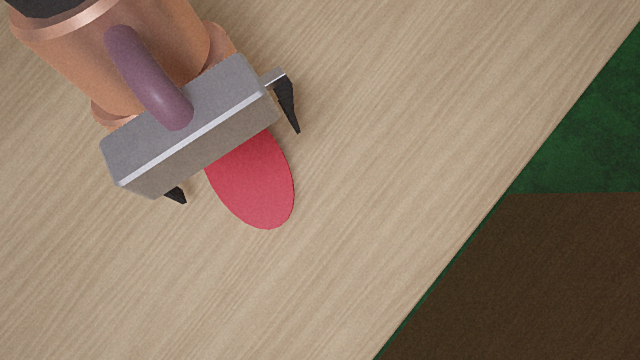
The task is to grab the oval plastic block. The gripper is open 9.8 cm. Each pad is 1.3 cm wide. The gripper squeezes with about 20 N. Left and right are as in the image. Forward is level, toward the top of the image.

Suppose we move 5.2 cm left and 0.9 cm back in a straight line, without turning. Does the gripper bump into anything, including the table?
Yes.
